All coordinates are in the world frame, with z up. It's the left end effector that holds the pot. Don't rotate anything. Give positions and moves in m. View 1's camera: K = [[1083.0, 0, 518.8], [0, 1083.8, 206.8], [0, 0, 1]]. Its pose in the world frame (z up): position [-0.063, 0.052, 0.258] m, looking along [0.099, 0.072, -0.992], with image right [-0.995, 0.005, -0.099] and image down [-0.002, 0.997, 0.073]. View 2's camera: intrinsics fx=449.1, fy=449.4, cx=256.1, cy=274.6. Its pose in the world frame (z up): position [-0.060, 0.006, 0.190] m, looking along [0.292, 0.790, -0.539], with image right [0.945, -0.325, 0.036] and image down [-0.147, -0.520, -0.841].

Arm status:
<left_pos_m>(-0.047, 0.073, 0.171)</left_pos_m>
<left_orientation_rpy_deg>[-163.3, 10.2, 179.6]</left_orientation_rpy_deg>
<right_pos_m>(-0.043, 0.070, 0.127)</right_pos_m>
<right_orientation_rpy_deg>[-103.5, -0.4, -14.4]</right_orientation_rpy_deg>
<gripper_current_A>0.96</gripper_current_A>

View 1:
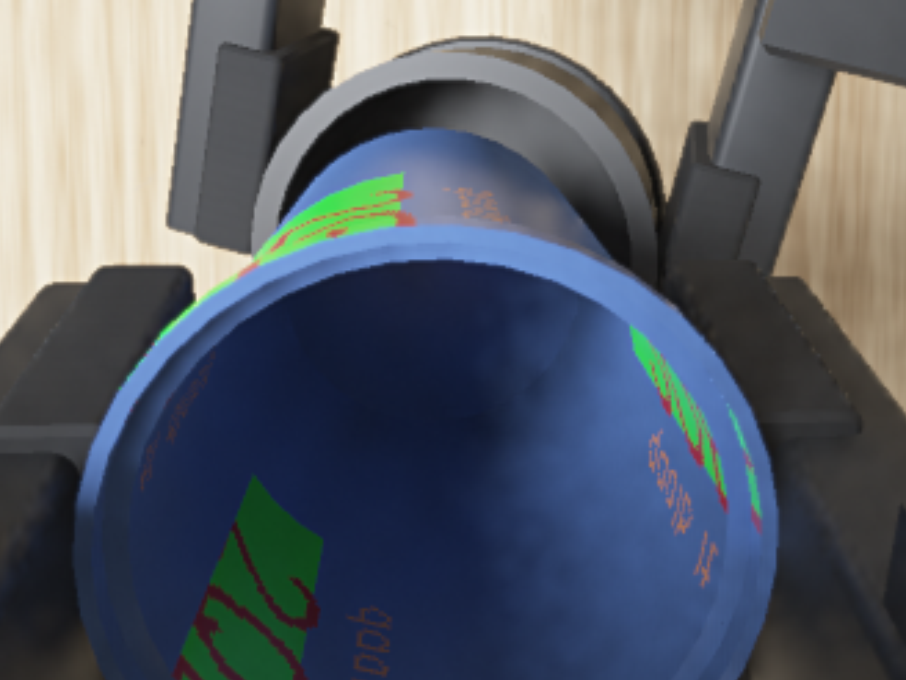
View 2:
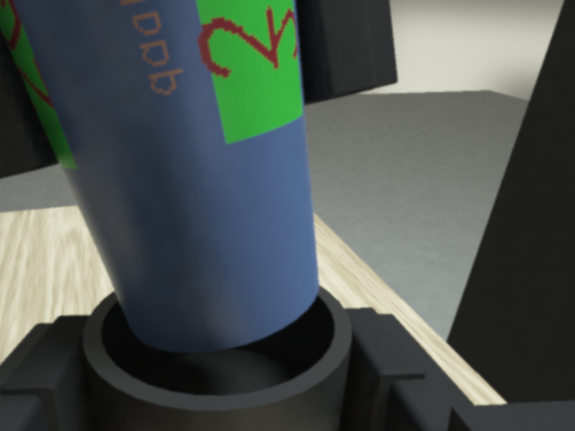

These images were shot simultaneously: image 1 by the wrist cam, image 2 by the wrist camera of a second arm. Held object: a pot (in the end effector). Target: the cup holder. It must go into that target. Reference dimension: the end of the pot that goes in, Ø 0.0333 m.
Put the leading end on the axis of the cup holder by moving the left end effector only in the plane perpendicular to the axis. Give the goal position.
(-0.048, 0.071, 0.171)
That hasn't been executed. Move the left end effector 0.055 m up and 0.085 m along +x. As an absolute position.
(0.038, 0.073, 0.226)
